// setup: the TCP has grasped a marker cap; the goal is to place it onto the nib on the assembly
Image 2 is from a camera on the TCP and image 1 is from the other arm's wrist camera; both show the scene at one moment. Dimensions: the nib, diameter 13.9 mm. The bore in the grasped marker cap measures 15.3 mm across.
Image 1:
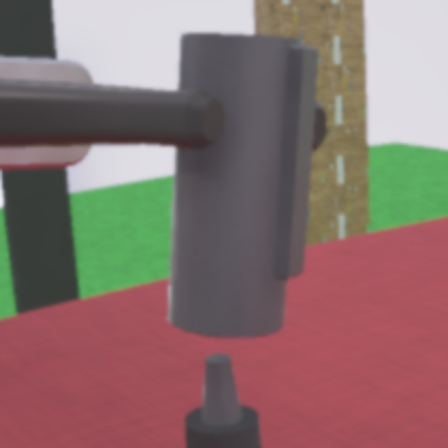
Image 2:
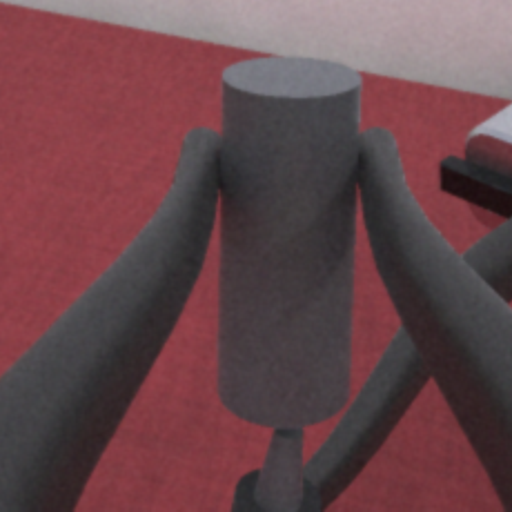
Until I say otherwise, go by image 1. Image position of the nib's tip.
(218, 357)
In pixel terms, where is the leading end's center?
(226, 322)
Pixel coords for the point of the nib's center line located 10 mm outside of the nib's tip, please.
(214, 298)
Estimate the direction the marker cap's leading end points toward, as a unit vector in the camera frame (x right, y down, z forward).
[-0.05, 0.94, 0.34]
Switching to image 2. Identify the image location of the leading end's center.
(283, 389)
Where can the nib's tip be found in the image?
(288, 429)
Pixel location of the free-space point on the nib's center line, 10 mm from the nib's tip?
(299, 365)
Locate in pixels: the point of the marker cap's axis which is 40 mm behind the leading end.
(290, 114)
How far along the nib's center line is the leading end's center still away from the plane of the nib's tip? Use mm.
5.6 mm
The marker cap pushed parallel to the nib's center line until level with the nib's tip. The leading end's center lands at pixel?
(277, 425)
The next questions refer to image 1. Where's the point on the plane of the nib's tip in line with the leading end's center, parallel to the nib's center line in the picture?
(228, 355)
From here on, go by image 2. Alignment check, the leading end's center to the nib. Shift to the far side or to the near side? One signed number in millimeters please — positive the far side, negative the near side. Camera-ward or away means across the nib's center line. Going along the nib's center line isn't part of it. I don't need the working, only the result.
-0.5
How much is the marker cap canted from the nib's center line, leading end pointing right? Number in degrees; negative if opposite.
7
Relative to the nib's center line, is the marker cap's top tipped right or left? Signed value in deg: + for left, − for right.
7
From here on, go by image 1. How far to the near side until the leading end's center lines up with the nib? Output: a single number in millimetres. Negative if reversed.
0.6
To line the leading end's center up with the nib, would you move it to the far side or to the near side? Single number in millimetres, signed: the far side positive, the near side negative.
-0.6
